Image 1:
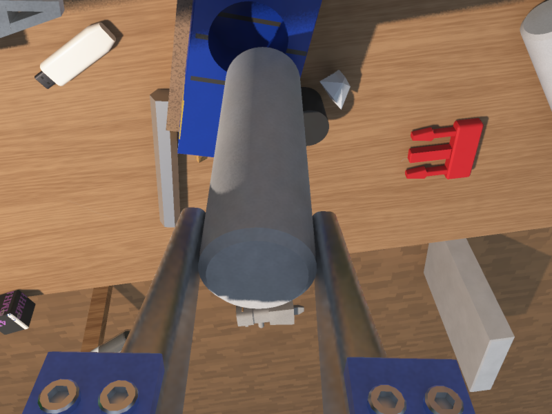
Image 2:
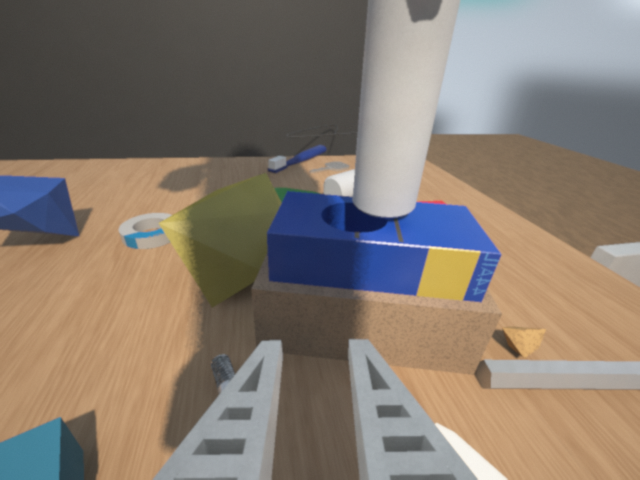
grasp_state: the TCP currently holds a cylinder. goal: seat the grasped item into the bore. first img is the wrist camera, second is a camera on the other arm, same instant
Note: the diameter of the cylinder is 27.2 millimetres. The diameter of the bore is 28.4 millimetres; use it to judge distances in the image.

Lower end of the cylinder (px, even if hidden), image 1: (263, 80)
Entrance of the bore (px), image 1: (248, 41)
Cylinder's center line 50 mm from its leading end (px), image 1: (260, 160)
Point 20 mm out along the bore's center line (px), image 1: (251, 69)
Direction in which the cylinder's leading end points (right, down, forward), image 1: [-0.01, -0.66, 0.75]
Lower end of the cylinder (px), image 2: (382, 204)
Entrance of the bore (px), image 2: (354, 216)
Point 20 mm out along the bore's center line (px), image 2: (359, 170)
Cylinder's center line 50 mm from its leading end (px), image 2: (401, 77)
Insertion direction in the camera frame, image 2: [-0.05, 0.86, 0.51]
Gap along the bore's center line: 0.34 cm
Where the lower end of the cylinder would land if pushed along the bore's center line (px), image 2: (381, 211)
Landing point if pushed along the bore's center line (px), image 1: (262, 75)

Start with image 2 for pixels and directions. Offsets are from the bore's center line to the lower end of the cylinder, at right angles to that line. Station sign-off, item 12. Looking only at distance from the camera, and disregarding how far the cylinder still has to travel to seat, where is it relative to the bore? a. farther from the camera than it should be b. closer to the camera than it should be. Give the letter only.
a

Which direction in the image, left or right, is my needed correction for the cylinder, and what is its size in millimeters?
Left, 11.5 mm

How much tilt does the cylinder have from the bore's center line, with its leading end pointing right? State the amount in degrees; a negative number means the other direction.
1.2

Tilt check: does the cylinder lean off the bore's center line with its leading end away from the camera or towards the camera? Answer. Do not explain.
Away

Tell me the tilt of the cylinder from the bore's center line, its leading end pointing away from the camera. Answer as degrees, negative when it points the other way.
5.8
